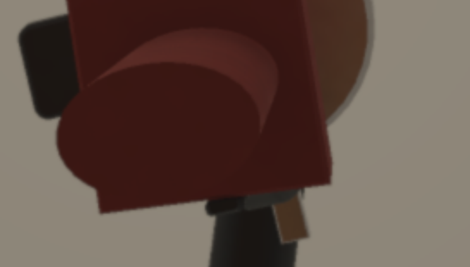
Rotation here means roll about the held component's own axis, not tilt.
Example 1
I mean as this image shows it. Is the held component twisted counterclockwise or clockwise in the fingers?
Clockwise
